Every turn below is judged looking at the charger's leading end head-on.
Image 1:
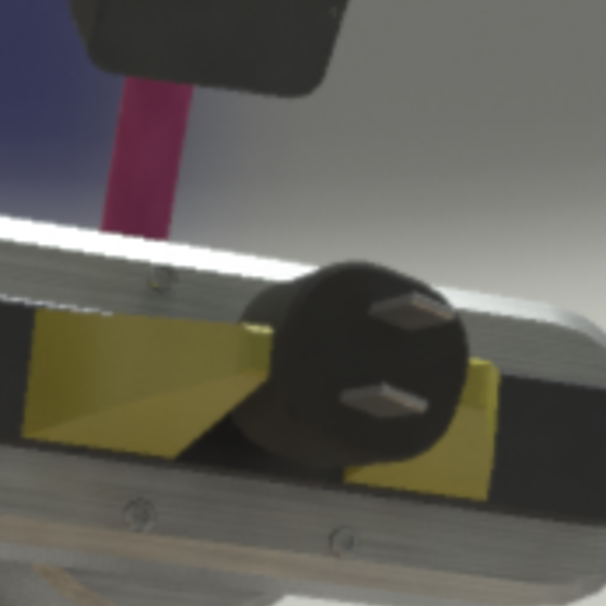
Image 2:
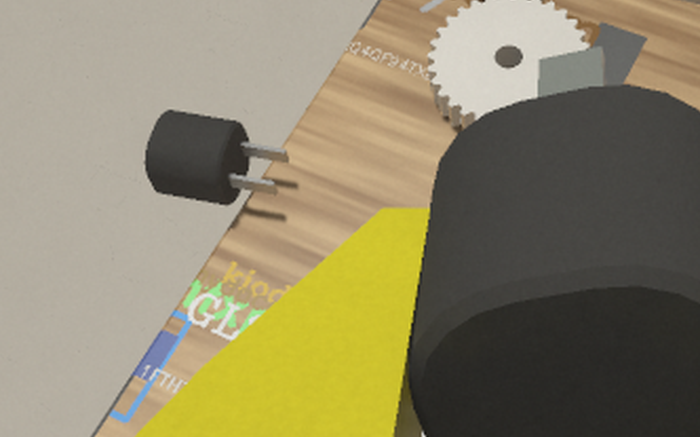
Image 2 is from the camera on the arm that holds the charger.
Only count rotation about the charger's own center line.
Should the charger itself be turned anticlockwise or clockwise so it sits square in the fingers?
Anticlockwise
